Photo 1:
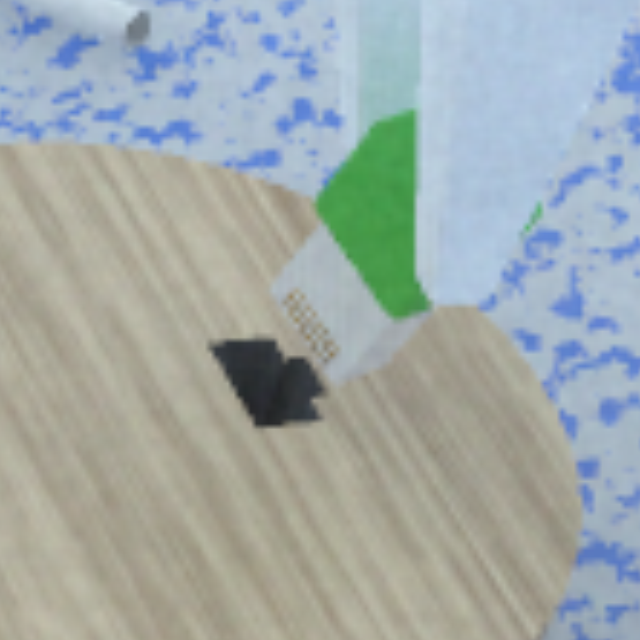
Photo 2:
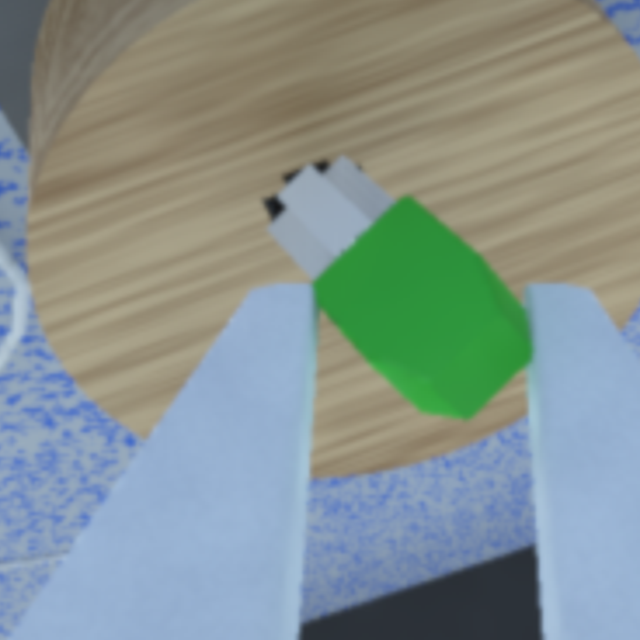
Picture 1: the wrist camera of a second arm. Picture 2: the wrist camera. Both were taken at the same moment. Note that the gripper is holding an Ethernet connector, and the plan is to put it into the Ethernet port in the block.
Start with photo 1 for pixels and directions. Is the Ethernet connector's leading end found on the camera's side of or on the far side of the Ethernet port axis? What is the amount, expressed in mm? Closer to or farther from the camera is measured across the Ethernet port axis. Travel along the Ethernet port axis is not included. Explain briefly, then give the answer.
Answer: Photo 1: tip at [326, 328], Ethernet port at [264, 381]
Photo 2: tip at [320, 209], Ethernet port at [320, 204]
Let g be the gap along the axis, d the offset away from photo 1's camera, and s the offset to the right in photo 1
s ≈ 3.7 mm
In photo 1 it looks 6.7 mm out along the axis: 0.77 g + 0.64 d - 0.01 s = 6.7
In photo 2 it looks 0.4 mm out along the axis: 0.6 g - 0.42 d - 0.68 s = 0.4
Solving: g = 6.6 mm, d = 2.5 mm
Final answer: Far side, 2.5 mm
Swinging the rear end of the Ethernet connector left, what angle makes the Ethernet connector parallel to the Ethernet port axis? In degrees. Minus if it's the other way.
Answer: 12
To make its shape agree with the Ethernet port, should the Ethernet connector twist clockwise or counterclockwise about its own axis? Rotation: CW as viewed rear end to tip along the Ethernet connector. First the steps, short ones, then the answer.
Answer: Across its tip, its midline runs from [293, 280] to [359, 377]
Matched to the Ethernet port, that would run from [307, 277] to [344, 380]
So it's rolled about 17° counterclockwise
Final answer: Clockwise
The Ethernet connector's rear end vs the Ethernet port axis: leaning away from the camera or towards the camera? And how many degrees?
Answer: Towards, 13°
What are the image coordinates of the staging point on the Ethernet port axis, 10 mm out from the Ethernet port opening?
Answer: [292, 304]
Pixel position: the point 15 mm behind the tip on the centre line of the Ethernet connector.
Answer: [394, 246]
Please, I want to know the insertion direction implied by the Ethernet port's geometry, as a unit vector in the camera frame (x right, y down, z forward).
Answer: [-0.37, 0.75, 0.54]
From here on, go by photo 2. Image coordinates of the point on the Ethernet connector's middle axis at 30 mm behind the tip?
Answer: [459, 345]
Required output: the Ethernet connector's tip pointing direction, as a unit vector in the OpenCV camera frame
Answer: [-0.49, -0.50, 0.71]
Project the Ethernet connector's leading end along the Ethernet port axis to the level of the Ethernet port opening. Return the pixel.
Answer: [311, 175]
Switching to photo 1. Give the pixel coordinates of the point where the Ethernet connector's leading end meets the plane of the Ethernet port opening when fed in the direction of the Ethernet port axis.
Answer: [307, 379]
